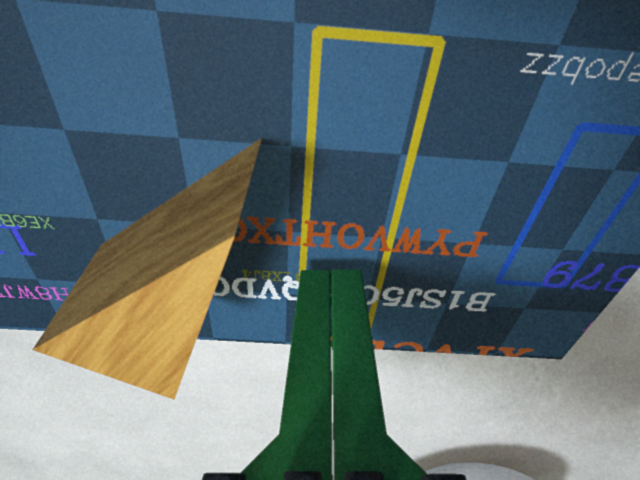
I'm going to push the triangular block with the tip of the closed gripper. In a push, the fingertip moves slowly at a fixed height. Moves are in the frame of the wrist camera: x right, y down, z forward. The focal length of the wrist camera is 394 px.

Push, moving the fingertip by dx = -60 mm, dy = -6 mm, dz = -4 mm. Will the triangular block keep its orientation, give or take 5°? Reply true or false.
false
